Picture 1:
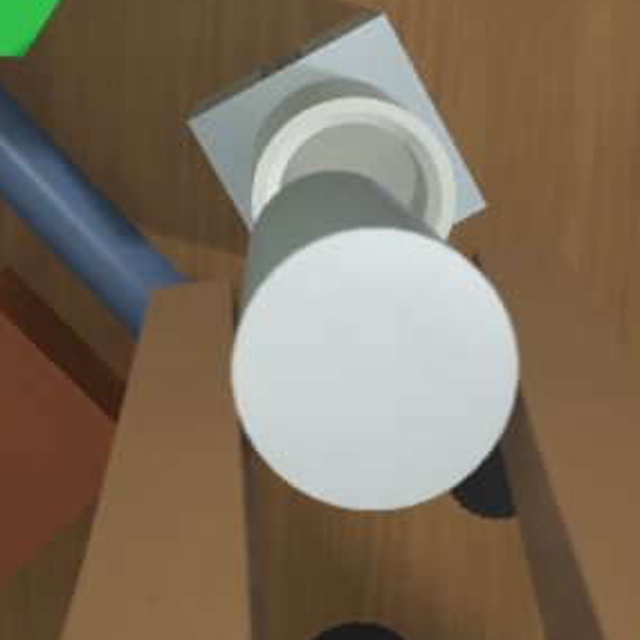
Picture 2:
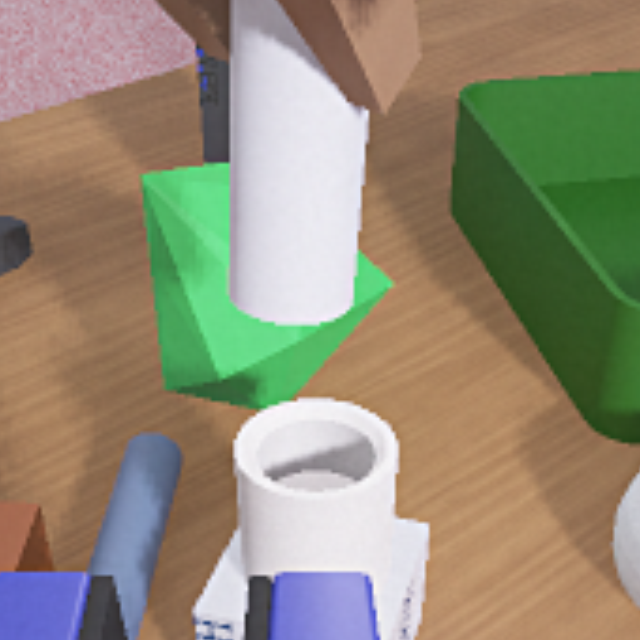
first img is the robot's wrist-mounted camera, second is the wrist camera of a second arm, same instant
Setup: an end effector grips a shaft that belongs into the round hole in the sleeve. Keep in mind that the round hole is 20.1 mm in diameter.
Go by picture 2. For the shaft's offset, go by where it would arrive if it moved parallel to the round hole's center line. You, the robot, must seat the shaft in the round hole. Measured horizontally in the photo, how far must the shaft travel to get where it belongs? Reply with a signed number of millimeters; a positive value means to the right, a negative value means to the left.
+3.8 mm
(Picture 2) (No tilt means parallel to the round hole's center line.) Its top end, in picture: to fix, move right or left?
left
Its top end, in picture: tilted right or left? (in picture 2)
right
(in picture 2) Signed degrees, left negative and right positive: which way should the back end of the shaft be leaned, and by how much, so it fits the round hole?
-3°
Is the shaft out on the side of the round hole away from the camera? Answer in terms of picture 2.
Yes
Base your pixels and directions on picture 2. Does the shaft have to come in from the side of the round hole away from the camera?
Yes
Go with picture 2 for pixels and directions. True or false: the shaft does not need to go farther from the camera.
True
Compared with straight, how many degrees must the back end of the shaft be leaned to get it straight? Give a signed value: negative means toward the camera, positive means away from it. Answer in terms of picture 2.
-4°
